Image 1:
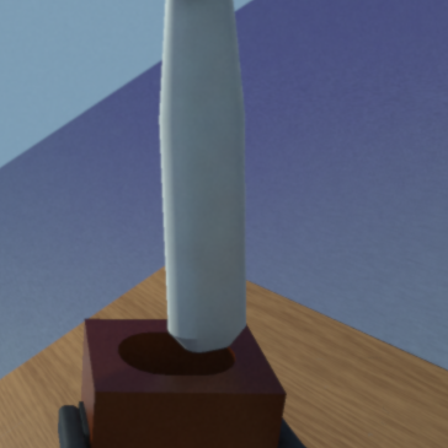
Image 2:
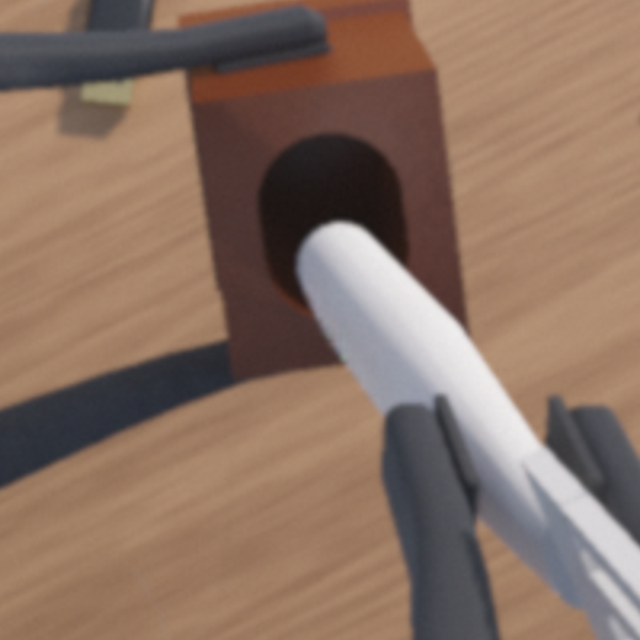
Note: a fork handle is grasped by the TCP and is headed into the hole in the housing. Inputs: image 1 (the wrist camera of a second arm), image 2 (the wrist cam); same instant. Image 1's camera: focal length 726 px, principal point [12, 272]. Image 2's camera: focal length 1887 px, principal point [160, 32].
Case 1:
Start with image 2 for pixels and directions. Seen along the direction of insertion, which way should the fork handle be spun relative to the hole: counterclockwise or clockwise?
It should be spun clockwise.

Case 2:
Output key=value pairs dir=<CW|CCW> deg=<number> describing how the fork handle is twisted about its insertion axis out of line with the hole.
dir=CCW deg=15.1

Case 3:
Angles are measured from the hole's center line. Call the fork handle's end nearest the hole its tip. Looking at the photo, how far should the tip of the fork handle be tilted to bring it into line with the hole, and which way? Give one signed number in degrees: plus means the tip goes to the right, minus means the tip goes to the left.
7.0°

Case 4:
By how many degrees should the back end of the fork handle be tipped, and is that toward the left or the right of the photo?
7.0°, toward the left.

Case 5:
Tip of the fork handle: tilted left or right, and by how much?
Left by 7.0°

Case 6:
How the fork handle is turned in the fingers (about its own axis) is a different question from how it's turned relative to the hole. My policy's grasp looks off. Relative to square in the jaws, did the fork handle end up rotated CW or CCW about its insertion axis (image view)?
CCW

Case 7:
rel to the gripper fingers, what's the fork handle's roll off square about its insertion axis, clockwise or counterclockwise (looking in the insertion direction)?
counterclockwise

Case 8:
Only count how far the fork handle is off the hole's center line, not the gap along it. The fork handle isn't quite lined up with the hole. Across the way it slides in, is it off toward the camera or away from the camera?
away

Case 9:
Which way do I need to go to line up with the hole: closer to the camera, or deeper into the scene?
Closer to the camera.

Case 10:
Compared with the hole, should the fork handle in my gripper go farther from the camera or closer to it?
It should go closer to the camera.

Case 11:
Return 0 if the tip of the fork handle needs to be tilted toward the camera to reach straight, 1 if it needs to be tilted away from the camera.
0

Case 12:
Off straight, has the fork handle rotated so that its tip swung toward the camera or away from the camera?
Away from the camera
